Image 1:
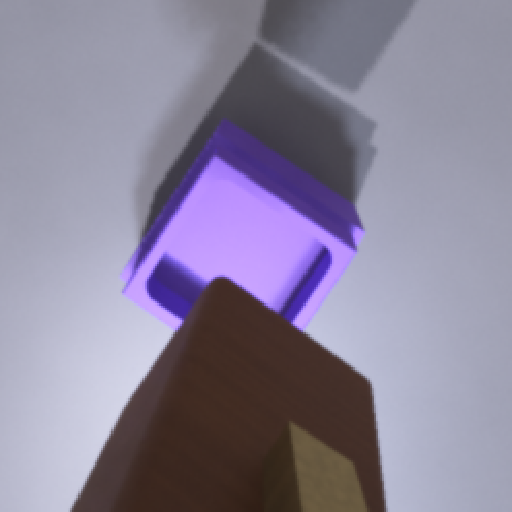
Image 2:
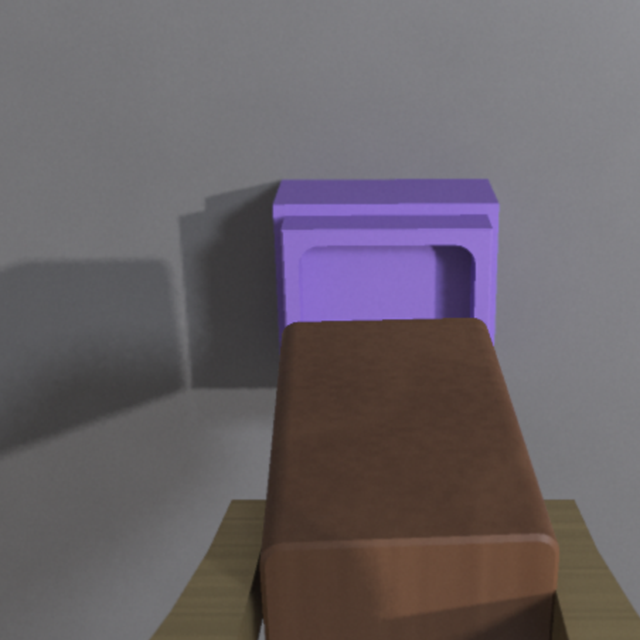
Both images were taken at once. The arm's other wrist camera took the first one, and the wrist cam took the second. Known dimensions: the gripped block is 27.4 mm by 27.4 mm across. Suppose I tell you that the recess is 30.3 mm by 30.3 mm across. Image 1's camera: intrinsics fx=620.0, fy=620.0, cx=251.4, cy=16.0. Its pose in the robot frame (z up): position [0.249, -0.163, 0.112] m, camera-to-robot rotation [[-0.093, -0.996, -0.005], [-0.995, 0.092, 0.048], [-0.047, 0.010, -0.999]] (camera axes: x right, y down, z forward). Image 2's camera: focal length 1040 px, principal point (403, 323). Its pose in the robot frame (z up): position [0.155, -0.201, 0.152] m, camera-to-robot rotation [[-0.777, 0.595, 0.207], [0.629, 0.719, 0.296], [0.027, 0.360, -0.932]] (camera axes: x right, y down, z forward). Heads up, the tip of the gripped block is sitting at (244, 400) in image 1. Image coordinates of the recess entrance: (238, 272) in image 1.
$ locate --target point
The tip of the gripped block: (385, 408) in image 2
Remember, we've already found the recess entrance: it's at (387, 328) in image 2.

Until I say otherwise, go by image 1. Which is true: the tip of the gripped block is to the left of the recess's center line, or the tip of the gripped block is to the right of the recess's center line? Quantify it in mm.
right, 4 mm
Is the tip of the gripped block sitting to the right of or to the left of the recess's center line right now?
right
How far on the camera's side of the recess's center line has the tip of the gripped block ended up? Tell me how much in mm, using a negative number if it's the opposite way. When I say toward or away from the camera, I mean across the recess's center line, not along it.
-1
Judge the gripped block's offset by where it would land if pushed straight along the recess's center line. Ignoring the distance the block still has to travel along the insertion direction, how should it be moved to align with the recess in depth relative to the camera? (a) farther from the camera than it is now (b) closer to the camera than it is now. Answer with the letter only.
b
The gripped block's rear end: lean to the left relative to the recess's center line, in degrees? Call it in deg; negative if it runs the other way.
4
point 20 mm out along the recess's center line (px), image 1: (230, 320)
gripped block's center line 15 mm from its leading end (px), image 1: (227, 478)
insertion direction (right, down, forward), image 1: [0.05, -0.01, 1.00]
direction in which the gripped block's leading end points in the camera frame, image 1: [0.12, 0.00, 0.99]
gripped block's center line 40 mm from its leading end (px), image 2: (404, 601)
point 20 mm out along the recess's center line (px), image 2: (389, 375)
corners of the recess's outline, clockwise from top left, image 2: (297, 246), (476, 244), (472, 406), (303, 408)
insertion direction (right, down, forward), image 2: [-0.03, -0.36, 0.93]
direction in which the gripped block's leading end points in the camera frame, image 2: [-0.06, -0.42, 0.91]
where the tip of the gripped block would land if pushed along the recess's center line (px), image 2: (383, 308)
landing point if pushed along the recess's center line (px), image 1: (255, 280)
